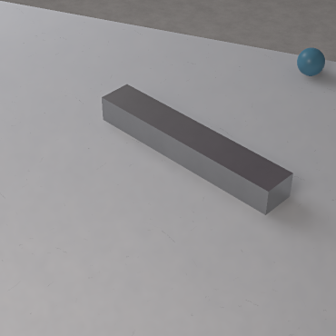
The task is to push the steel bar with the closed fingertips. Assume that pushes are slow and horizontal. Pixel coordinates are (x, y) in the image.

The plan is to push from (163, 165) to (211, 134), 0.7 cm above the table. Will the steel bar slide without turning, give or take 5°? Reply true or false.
false
